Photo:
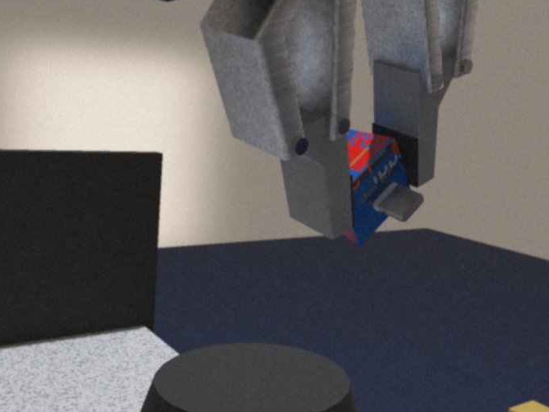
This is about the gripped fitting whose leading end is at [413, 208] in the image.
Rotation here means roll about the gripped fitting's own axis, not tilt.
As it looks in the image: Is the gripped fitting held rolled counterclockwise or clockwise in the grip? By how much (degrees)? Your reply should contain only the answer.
19 deg counterclockwise
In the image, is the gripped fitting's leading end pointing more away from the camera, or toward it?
toward
